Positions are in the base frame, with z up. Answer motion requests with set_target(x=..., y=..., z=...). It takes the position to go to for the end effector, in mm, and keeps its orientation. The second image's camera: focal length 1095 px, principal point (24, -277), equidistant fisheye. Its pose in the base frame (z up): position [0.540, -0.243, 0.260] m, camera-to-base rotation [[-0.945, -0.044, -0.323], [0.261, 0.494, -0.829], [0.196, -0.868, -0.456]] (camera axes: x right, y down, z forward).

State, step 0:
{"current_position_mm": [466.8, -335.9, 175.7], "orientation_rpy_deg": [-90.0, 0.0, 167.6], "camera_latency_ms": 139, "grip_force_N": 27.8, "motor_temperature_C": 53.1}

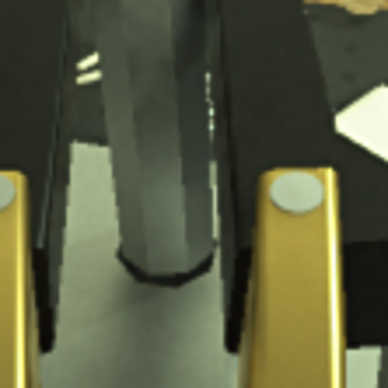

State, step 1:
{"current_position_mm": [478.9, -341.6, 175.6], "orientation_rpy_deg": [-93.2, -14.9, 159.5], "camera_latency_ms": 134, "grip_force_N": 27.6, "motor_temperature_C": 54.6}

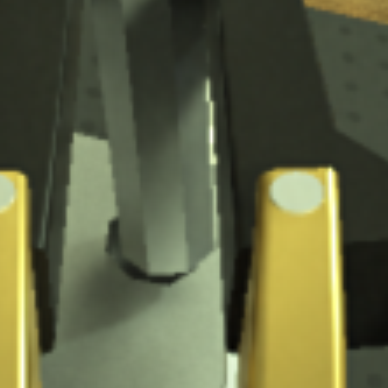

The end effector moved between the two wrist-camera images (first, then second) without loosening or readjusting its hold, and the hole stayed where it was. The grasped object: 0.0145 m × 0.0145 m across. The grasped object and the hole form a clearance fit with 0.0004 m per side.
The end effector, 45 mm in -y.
set_target(x=478.9, y=-386.6, z=175.6)
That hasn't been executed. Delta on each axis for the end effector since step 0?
[12.1, -5.7, -0.1]
